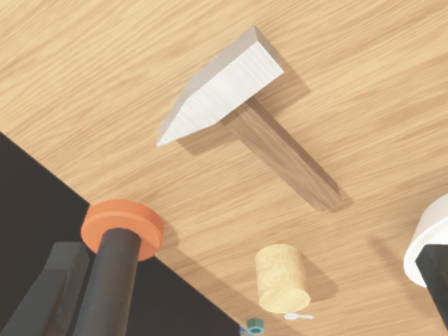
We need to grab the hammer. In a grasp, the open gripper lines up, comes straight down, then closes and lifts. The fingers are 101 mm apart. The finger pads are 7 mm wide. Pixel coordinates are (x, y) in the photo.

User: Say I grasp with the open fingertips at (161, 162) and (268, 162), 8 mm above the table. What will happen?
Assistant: A finger hits the hammer on the way in.
